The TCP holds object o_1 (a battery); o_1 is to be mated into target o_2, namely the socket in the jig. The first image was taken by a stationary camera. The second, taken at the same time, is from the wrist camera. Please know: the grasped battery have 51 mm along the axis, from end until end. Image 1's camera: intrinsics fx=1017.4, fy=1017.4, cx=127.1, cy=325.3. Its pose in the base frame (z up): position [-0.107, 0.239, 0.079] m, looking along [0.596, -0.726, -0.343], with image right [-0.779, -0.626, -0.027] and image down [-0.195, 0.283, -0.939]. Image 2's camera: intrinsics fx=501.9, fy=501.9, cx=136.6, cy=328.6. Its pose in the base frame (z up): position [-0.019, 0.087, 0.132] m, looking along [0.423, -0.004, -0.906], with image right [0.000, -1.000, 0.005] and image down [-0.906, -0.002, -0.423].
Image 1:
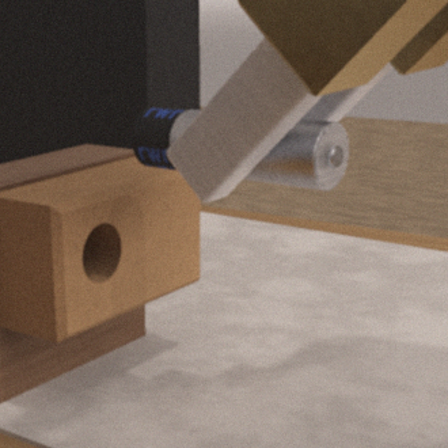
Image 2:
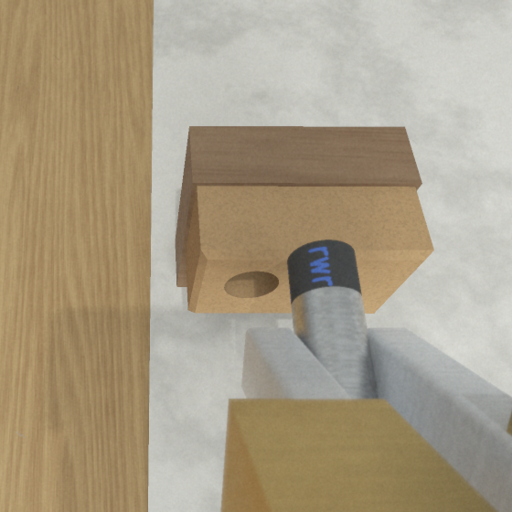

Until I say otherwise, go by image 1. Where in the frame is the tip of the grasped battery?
[150, 136]
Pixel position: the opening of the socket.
[102, 253]
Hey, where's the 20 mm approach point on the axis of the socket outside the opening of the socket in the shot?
[166, 266]
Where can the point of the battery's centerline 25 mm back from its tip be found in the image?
[235, 145]
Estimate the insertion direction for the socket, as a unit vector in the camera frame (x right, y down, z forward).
[-0.78, -0.20, 0.60]
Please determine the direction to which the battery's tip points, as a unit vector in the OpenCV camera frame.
[-0.75, -0.20, 0.63]
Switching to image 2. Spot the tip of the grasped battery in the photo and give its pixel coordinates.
[320, 257]
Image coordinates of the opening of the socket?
[251, 285]
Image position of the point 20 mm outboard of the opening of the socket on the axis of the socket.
[258, 350]
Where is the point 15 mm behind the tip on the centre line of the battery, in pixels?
[327, 317]
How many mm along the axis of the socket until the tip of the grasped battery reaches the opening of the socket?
9.2 mm
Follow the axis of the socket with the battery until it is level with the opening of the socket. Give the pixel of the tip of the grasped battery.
[314, 223]
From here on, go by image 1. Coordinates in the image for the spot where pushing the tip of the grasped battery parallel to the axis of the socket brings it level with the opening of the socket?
[120, 133]
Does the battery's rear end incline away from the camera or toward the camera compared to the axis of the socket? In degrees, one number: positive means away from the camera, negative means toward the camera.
-3
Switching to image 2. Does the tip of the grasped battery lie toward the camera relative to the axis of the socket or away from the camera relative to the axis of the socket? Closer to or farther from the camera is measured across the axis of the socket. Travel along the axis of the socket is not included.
Toward
